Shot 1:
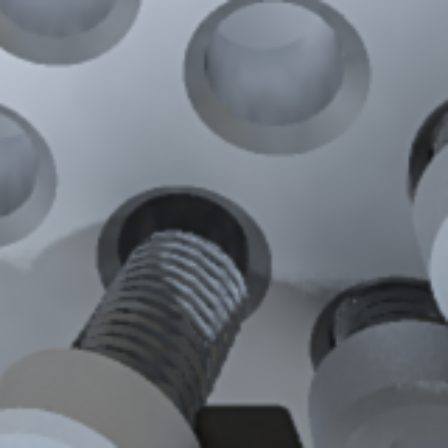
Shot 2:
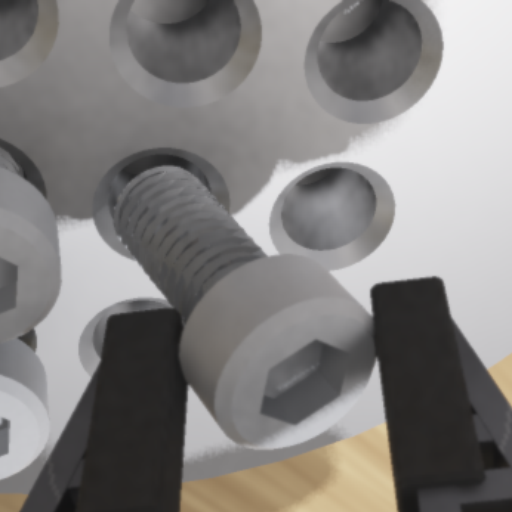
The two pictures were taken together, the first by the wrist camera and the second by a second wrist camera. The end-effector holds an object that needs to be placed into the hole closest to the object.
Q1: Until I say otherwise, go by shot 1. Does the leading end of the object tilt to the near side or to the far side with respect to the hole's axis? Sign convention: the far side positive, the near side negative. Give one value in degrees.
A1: +3.4

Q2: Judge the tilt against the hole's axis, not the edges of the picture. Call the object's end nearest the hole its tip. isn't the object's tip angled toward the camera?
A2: no

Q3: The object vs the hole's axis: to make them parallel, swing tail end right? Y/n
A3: yes

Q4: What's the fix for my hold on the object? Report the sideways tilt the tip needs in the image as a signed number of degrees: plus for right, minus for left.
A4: -16.7°

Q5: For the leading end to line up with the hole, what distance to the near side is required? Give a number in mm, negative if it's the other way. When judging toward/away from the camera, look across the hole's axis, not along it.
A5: +1.3

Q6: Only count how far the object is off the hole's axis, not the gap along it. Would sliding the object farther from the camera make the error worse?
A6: Yes

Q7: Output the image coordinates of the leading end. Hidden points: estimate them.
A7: (187, 285)

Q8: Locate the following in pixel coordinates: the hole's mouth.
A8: (183, 262)

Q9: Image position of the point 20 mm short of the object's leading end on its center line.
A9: (119, 409)

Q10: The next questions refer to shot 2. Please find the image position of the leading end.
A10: (158, 208)

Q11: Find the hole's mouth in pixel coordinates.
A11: (162, 208)

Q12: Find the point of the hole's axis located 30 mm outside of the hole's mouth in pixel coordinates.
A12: (197, 369)

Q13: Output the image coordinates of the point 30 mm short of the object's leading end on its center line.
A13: (278, 350)

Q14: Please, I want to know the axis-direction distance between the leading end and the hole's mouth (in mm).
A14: 1.7 mm

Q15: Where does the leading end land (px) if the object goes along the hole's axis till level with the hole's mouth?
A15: (156, 200)

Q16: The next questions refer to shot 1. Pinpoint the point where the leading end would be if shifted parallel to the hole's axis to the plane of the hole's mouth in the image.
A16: (186, 274)

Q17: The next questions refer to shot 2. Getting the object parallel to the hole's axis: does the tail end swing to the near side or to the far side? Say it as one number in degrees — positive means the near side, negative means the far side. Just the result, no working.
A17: +1.5

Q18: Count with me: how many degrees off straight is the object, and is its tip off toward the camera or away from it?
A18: 1.5 degrees, toward the camera.

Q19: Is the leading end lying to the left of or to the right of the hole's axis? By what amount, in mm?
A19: left, 0.5 mm
